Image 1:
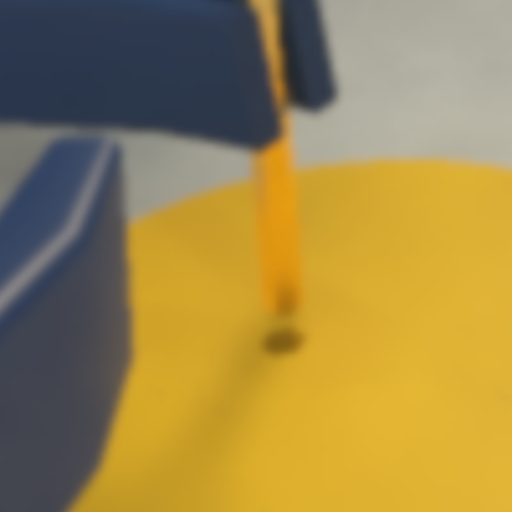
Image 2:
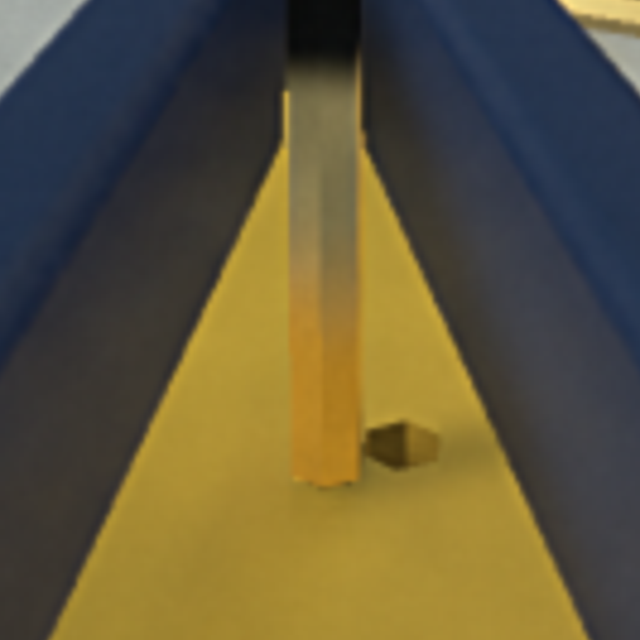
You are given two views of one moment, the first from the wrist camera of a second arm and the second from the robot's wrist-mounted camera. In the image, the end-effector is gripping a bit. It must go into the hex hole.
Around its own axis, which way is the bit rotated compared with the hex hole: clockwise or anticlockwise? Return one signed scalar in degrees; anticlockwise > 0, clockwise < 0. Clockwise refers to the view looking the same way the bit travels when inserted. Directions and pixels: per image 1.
1
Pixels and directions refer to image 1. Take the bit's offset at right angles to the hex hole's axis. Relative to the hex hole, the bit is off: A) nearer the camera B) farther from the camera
B
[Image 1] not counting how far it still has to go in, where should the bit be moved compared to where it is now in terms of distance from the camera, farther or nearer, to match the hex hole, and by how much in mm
nearer, 7.5 mm
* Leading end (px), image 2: [327, 471]
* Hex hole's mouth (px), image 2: [401, 445]
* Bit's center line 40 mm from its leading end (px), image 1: [264, 65]
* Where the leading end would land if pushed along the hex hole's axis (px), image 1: [284, 310]
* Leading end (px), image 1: [284, 305]
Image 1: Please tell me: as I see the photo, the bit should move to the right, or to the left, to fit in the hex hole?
To the left
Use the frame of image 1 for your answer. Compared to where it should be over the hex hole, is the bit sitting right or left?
right
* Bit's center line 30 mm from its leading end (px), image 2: [324, 98]
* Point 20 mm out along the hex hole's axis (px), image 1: [262, 222]
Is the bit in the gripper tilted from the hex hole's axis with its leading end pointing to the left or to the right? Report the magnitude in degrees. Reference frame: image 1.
Left, 4°
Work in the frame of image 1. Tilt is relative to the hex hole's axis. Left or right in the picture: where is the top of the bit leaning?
Right
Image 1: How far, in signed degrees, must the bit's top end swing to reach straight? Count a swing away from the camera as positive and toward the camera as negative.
+4°
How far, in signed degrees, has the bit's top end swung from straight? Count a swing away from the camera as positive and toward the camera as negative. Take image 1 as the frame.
-4°
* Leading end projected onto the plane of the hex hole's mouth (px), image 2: [327, 482]
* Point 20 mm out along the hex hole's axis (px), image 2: [405, 217]
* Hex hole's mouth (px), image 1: [283, 342]
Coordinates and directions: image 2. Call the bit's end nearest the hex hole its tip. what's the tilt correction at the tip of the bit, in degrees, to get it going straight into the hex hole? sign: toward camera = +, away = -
-5°
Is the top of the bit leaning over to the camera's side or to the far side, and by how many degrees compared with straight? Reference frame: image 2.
To the far side, 5 degrees.
